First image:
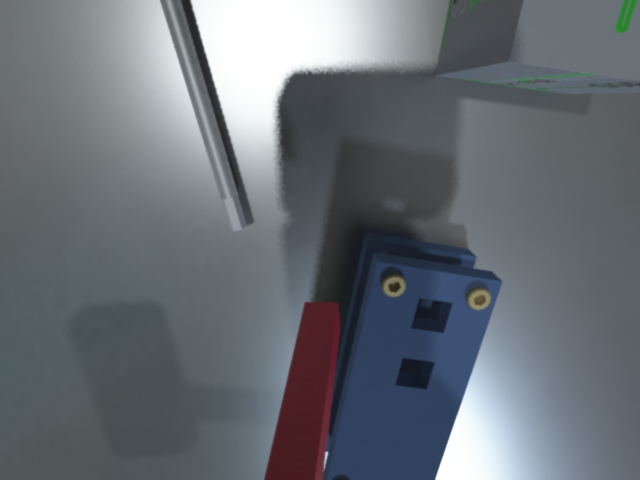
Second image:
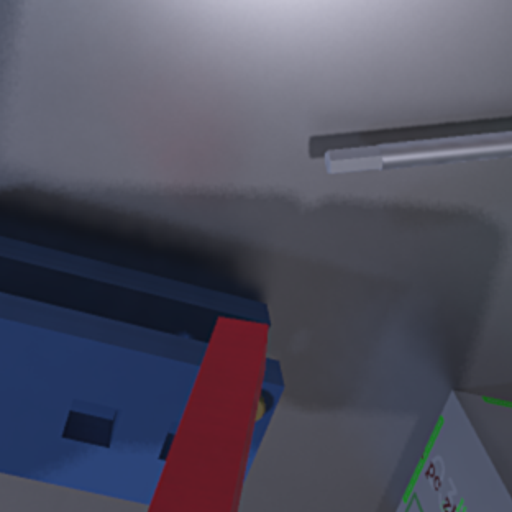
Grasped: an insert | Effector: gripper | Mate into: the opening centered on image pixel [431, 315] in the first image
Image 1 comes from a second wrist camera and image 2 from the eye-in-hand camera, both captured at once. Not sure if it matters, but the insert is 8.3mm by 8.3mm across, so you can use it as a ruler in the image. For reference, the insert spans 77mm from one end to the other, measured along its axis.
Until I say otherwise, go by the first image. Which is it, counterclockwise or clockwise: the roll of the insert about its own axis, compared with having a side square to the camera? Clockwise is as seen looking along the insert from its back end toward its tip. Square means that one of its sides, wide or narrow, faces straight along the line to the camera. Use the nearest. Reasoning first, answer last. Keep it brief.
Across its tip, its midline runs from (308, 313) to (337, 313)
Square to the camera, that would run from (308, 310) to (337, 315)
So it's rolled about 12° counterclockwise
So: Counterclockwise
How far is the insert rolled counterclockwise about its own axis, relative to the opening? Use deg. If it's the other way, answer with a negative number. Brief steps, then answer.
Across its tip, its midline runs from (308, 313) to (337, 313)
Matched to the opening, that would run from (308, 310) to (336, 316)
So it's rolled about 14° counterclockwise
So: 14
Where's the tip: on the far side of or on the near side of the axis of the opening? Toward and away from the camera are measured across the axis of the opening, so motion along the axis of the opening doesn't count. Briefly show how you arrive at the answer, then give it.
The first image: tip at (322, 313), opening at (431, 315)
The second image: tip at (242, 342), opening at (188, 445)
Let g be the gap along the axis, d the offset away from the first image's camera, and s the offset to the right in the first image
s ≈ -27.1 mm
In the first image it looks -12.4 mm out along the axis: 0.53 g + 0.83 d + 0.18 s = -12.4
In the second image it looks 9.4 mm across the axis (right is positive): -0.99 d + 0.17 s = 9.4
Solving: g = 8.0 mm, d = -14.1 mm
So: Near side
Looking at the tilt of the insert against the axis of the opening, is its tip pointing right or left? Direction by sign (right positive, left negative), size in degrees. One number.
12
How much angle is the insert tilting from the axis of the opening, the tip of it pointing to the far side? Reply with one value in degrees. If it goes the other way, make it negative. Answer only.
-11
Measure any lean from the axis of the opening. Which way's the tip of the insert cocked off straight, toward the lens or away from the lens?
Toward
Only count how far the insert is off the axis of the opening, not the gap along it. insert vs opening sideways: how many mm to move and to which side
27.1 mm, right
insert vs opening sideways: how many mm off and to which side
27.1 mm, left
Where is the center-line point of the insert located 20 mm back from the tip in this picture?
(312, 376)
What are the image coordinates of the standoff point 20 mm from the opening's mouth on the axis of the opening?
(454, 357)
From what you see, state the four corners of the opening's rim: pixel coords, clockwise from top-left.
(419, 297), (452, 303), (443, 333), (410, 328)
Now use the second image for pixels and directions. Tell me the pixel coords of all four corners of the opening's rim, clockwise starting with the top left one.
(171, 421), (219, 432), (204, 469), (157, 459)
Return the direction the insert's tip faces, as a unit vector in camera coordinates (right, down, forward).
[0.21, -0.15, 0.97]
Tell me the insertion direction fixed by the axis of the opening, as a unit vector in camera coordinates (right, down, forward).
[-0.02, -0.32, 0.95]
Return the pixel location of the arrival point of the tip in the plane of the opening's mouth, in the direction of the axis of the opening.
(238, 315)
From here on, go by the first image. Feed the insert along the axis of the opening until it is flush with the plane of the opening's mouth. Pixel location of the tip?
(322, 299)
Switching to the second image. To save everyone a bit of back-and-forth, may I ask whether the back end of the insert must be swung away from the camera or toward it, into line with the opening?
Away
